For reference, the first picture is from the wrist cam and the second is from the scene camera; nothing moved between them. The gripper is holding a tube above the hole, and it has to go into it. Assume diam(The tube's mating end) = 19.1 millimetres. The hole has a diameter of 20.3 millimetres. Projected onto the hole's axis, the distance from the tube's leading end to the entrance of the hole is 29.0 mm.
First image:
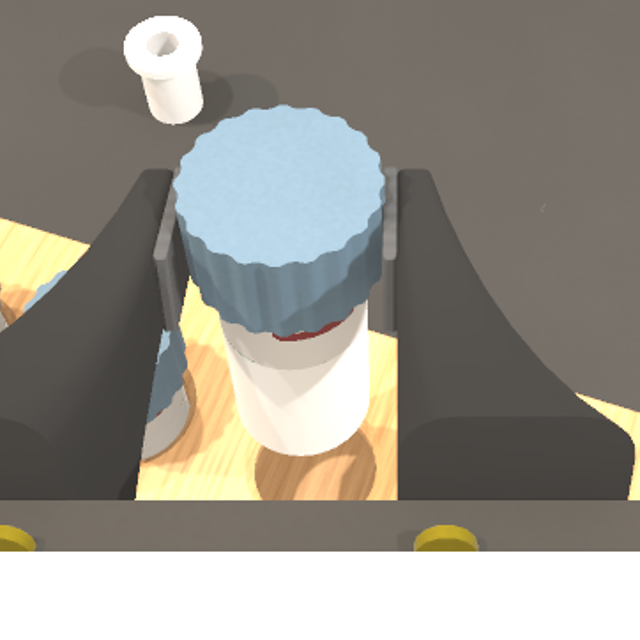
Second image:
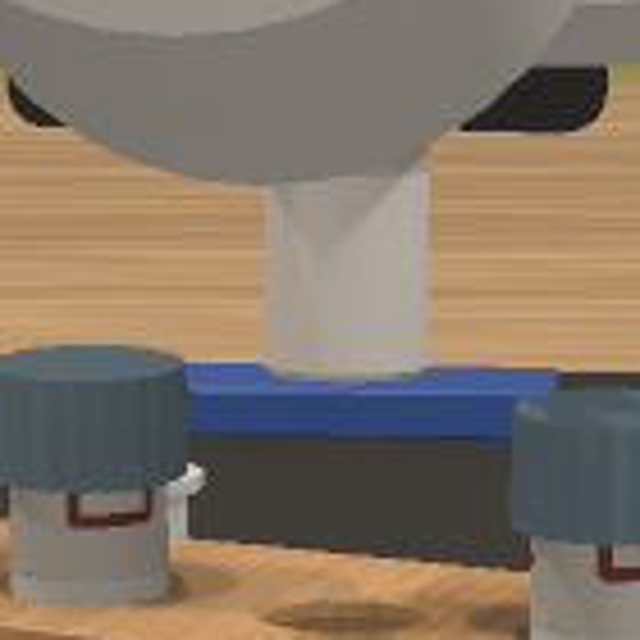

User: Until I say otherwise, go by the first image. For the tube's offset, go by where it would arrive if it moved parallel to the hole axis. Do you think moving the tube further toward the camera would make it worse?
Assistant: Yes
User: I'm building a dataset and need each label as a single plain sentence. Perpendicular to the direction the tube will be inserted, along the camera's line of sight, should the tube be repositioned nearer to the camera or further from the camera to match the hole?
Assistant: It should be repositioned further from the camera.
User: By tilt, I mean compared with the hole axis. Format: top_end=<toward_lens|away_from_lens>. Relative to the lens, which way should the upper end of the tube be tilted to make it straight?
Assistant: top_end=toward_lens
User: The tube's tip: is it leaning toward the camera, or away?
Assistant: toward
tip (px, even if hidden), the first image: (304, 399)
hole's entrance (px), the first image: (314, 464)
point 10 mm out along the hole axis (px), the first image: (311, 439)
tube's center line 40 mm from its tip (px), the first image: (284, 229)
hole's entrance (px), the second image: (344, 609)
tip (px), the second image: (344, 373)
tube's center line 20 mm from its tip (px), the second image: (346, 203)
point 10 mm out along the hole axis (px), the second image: (345, 527)
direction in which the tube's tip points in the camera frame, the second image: [0.00, 0.98, 0.21]
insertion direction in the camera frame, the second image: [0.01, 0.96, 0.28]
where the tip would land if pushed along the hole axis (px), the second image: (344, 613)
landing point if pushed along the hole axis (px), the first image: (315, 476)
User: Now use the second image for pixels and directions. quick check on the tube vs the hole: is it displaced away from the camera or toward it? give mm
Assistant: toward the camera, 2.0 mm
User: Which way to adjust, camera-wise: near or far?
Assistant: Far.
